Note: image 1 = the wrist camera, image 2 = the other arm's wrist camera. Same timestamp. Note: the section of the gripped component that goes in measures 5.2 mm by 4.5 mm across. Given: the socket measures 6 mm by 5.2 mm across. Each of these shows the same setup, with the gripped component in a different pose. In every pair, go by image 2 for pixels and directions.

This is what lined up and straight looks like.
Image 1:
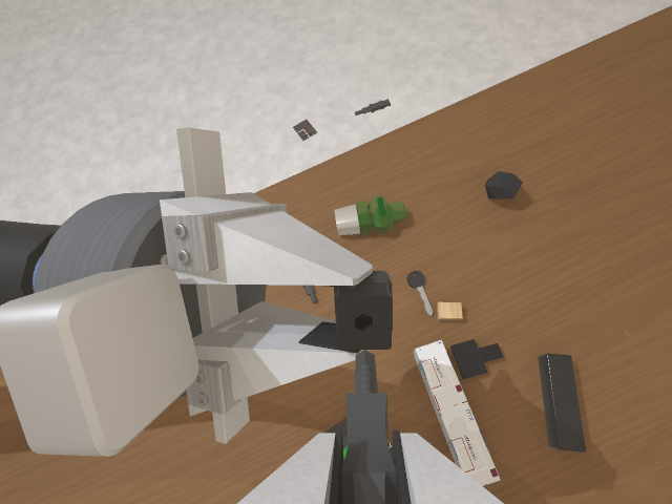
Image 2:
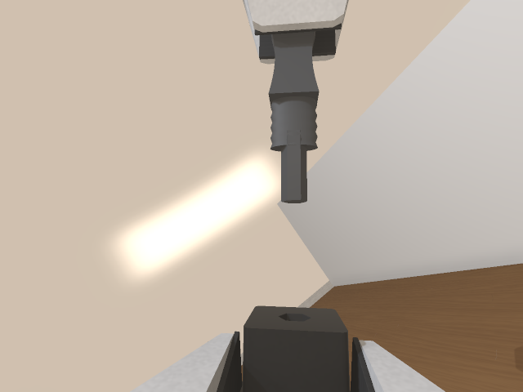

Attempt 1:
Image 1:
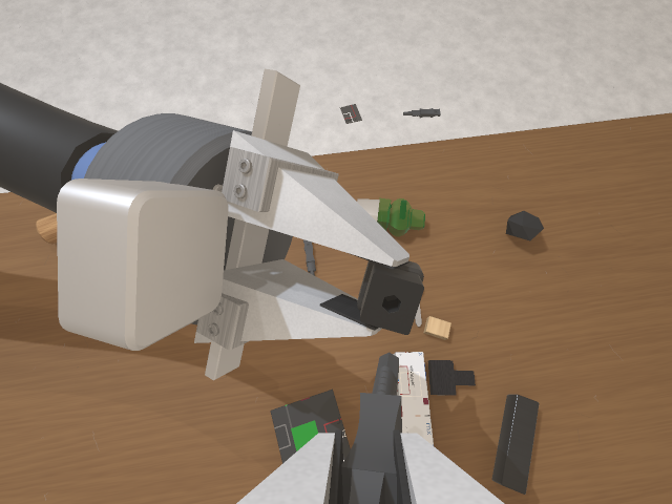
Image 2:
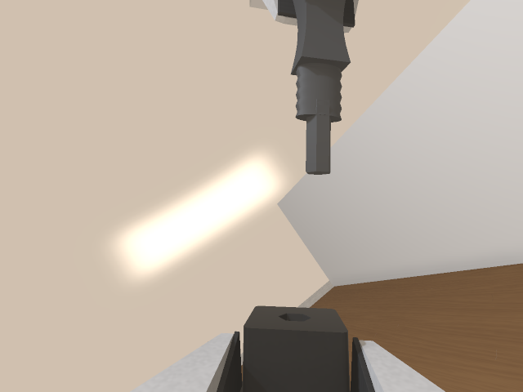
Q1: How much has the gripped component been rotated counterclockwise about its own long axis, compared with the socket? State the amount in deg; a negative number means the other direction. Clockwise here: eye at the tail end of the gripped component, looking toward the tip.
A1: 17
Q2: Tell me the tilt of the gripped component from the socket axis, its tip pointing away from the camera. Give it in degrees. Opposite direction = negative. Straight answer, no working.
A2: 6
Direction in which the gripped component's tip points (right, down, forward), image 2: [-0.02, 1.00, -0.06]

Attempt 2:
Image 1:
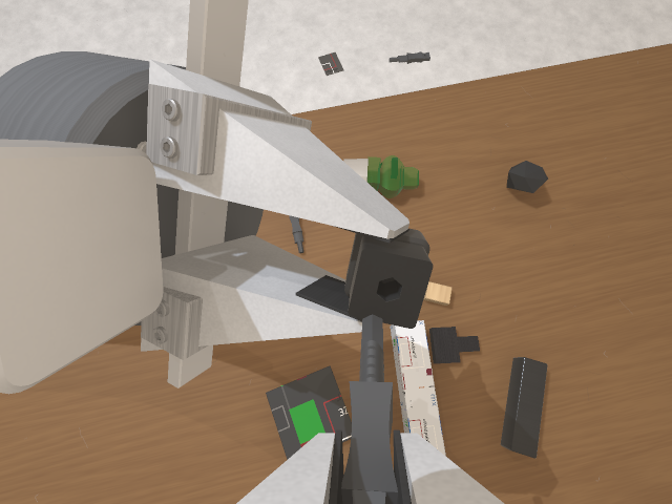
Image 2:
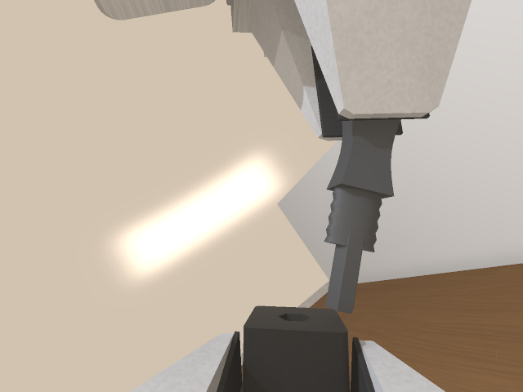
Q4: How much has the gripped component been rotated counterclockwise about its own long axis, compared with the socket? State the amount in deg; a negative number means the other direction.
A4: 14
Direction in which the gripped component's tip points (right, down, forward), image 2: [-0.21, 0.97, -0.15]
